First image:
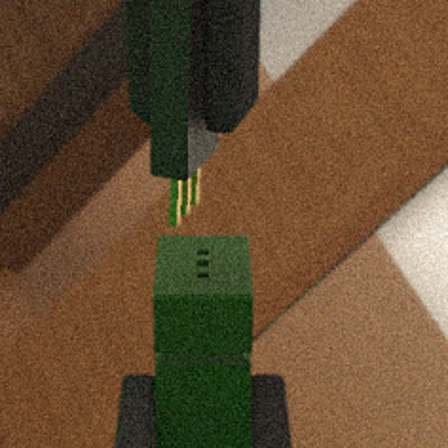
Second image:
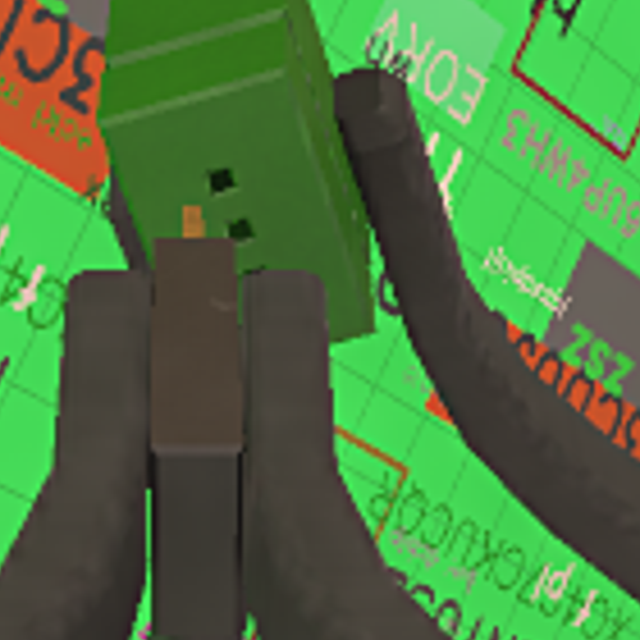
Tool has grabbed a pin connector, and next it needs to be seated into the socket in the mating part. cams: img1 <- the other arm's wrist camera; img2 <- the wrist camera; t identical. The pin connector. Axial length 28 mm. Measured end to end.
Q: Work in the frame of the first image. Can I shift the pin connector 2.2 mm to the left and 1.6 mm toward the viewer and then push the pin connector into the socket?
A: Not yet. That move goes the wrong way. Roll the pin connector 18° anticlockwise, as seen from its rear end. Move the pin connector 2.2 mm to the right and 1.6 mm toward the viewer. Then push it straight in.
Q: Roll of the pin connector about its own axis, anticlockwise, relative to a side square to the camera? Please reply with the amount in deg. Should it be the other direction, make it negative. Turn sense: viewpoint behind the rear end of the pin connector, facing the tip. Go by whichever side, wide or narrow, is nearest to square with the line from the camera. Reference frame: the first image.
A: -19
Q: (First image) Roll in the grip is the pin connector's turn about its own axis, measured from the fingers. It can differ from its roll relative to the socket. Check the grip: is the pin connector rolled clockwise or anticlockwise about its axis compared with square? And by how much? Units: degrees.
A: 0°
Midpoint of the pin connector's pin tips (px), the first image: (184, 213)
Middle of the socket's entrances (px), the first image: (203, 263)
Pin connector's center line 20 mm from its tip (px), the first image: (187, 46)
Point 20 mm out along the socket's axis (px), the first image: (203, 101)
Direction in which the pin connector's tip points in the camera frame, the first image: [-0.02, 0.84, 0.54]
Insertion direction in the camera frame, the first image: [0.00, 0.86, 0.51]
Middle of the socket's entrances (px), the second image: (238, 232)
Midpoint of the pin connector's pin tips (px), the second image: (192, 267)
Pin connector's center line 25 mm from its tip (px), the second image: (196, 516)
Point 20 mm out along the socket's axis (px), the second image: (235, 407)
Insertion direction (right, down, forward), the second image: [0.02, -0.51, 0.86]
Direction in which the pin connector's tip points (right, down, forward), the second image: [-0.02, -0.53, 0.85]
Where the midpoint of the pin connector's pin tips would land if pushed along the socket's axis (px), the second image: (194, 220)
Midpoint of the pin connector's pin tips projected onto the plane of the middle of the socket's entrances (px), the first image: (184, 258)
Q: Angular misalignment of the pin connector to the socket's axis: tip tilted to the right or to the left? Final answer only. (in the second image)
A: Left
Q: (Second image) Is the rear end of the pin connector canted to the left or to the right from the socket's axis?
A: Right
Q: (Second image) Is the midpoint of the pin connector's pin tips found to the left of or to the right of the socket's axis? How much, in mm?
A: Left, 2.7 mm
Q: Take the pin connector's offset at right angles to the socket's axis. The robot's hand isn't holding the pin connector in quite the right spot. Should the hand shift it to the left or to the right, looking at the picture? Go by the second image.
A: It should shift it to the right.
